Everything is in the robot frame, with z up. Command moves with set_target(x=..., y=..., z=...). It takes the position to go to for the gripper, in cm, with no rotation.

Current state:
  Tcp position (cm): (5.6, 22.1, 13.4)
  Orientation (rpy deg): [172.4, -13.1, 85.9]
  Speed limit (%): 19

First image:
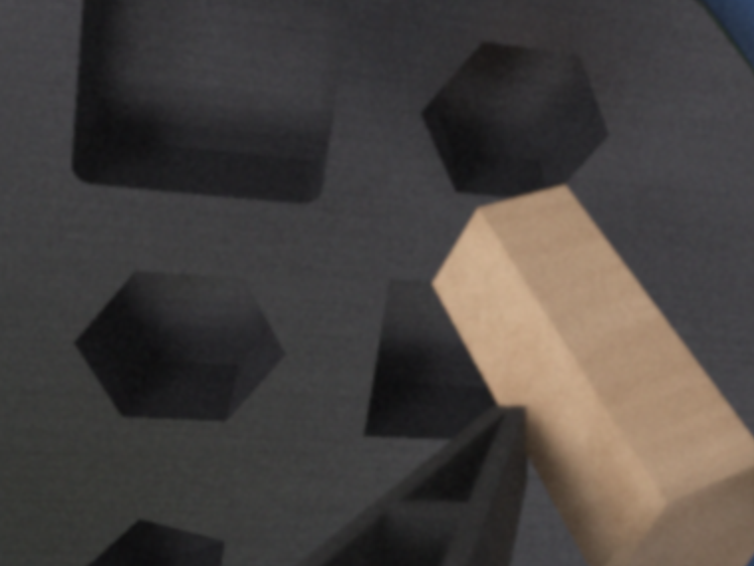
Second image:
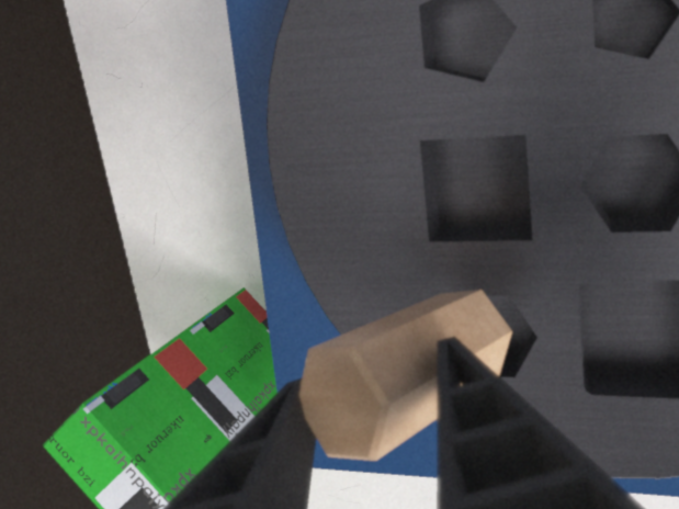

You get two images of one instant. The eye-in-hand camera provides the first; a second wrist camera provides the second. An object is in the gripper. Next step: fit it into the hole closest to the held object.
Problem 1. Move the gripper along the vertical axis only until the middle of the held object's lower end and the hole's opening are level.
set_target(x=5.6, y=22.1, z=11.7)
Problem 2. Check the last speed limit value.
19%
